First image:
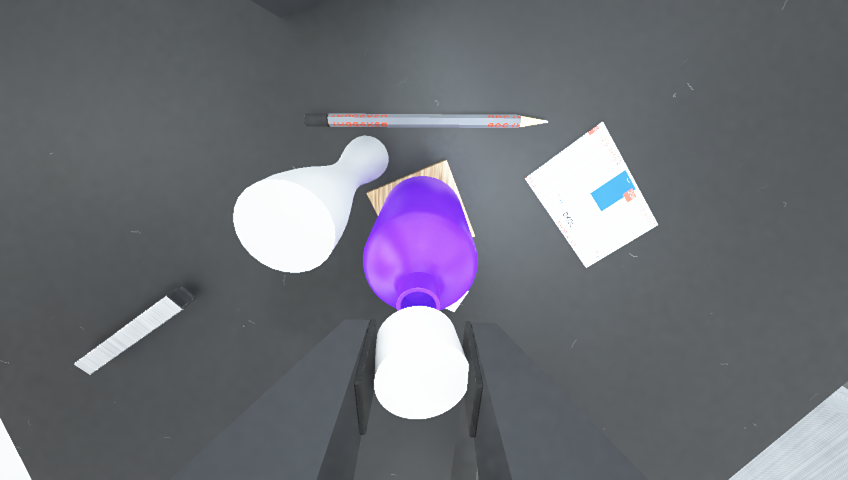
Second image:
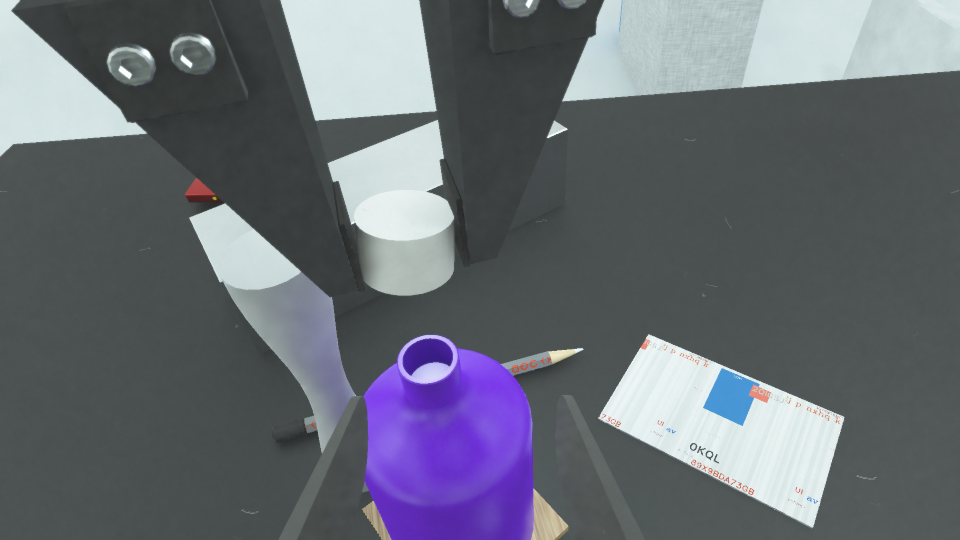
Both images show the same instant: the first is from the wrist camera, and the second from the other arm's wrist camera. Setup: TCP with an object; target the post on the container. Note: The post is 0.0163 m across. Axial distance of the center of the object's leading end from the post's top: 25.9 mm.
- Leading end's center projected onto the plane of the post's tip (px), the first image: [418, 288]
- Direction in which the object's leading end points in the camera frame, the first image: [-0.13, -0.30, 0.94]
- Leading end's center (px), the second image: [407, 267]
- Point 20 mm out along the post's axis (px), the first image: [416, 346]

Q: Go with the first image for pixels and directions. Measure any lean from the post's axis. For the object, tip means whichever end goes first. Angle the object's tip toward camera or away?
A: toward

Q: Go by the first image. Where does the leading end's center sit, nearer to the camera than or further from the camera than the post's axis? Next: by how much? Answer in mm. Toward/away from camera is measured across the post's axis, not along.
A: Nearer, 8 mm

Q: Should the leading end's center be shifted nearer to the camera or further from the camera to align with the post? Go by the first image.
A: Further

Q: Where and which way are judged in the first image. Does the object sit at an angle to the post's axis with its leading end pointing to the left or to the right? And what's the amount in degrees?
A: Left, 7.8°
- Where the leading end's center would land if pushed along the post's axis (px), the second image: [422, 335]
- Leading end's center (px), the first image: [416, 341]
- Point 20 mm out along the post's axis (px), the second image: [416, 307]
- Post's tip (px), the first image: [418, 306]
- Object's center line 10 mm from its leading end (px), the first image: [420, 366]
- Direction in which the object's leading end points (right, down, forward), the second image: [-0.03, 0.81, 0.58]
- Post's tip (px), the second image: [427, 358]

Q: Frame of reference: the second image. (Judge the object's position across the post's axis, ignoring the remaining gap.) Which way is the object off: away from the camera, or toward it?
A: away
